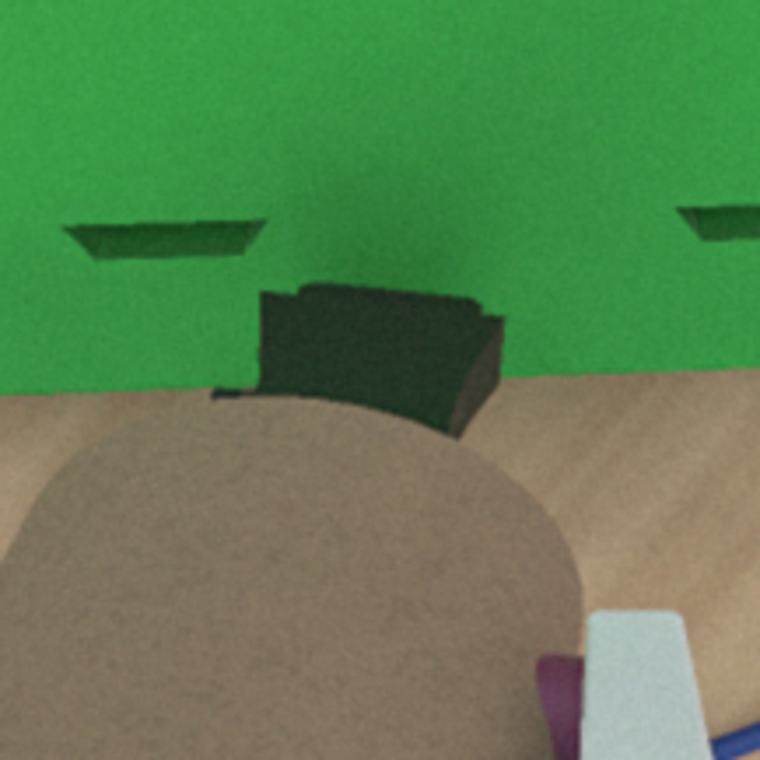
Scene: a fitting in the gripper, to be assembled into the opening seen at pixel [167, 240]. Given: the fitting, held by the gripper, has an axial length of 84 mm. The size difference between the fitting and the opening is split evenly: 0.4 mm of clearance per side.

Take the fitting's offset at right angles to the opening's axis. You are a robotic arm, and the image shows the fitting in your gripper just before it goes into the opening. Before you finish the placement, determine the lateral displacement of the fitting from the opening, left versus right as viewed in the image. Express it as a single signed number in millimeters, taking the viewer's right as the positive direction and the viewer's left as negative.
+18.8 mm
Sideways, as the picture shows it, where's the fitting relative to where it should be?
Too far right
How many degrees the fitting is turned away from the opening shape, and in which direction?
6° clockwise
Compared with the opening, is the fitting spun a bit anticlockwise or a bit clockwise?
clockwise
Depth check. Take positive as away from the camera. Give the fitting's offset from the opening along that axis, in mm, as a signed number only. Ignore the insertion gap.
+1.0
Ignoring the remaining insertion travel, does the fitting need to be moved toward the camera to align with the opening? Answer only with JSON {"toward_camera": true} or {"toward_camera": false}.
{"toward_camera": true}
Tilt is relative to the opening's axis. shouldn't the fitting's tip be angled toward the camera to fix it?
yes
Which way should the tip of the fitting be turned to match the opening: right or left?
Left
